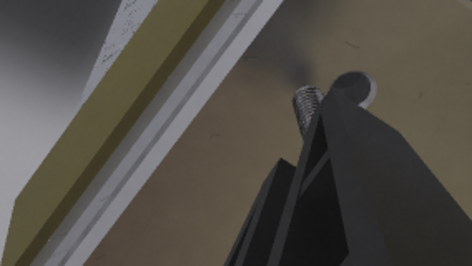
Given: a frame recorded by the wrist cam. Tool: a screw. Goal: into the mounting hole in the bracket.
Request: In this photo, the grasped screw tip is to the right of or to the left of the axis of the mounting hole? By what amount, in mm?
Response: Left, 6.6 mm
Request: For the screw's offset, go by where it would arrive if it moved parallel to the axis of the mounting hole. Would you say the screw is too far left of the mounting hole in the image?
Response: Yes
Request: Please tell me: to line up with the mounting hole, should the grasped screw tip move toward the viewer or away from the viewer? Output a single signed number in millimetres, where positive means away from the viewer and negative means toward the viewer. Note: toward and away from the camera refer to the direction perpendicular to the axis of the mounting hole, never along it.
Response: 4.0
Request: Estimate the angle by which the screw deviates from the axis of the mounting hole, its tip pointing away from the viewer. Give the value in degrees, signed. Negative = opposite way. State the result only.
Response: 0
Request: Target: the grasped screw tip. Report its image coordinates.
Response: (308, 98)
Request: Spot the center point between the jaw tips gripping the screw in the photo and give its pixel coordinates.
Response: (330, 156)
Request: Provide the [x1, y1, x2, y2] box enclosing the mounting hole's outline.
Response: [332, 74, 372, 109]
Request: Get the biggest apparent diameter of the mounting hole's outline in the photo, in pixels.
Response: 41 px
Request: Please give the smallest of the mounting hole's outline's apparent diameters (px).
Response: 33 px
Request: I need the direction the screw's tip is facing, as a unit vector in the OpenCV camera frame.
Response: [-0.25, -0.42, 0.87]
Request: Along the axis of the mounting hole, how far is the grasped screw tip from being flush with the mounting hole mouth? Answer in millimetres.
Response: 3.0 mm
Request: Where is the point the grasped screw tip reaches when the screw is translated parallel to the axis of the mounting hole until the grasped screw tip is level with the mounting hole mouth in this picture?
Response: (304, 87)
